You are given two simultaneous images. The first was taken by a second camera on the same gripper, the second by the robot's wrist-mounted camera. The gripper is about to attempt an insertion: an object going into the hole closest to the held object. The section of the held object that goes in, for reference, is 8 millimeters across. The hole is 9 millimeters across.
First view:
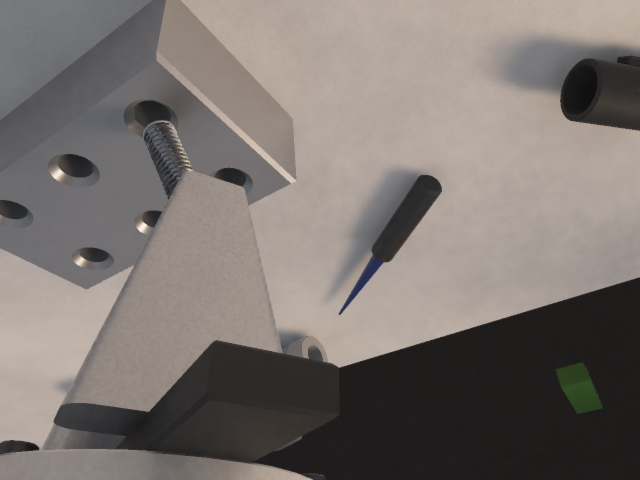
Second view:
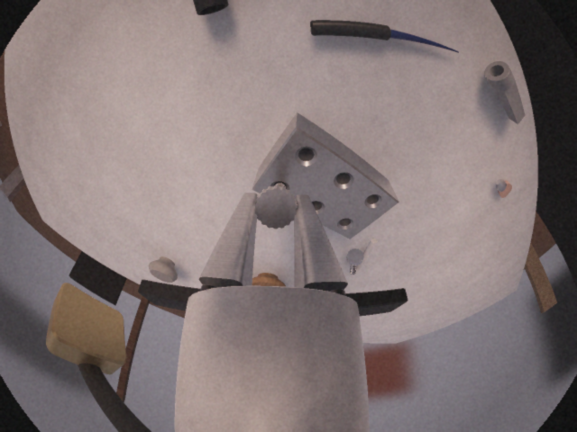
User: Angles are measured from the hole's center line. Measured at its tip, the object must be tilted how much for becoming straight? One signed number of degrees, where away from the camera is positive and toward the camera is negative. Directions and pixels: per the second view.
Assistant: -24.9°

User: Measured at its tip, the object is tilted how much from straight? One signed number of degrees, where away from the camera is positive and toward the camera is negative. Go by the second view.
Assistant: +24.9°

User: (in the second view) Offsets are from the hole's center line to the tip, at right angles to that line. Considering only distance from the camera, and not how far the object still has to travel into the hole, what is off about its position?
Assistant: It is too close to the camera

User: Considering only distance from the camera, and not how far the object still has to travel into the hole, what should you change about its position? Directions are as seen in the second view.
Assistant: Move it farther from the camera

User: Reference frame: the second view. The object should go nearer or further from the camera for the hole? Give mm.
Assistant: Further, 2.0 mm.
